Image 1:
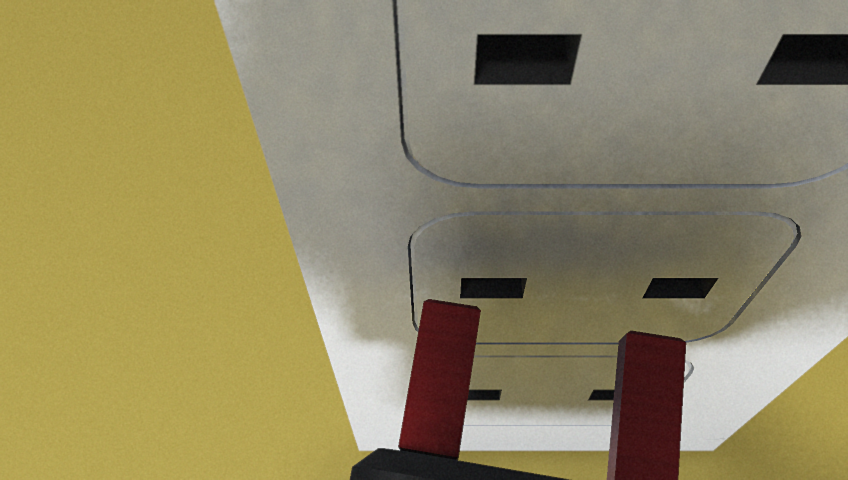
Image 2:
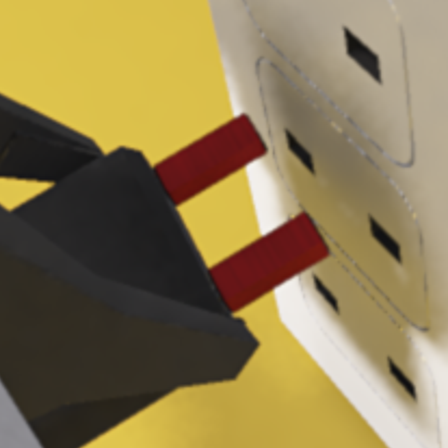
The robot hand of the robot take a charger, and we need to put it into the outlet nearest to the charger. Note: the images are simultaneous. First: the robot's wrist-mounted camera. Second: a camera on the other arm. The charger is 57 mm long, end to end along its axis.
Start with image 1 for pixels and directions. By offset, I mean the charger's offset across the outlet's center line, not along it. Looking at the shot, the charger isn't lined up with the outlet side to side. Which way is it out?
Left
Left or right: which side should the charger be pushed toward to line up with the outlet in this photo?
right
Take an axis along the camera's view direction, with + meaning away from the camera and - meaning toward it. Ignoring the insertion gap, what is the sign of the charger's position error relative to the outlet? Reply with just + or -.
-
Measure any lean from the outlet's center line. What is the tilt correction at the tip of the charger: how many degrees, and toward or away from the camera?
9° away from the camera
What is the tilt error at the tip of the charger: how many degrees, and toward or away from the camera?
9° toward the camera
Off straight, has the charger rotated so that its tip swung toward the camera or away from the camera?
Toward the camera
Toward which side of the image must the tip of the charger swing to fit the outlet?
Left
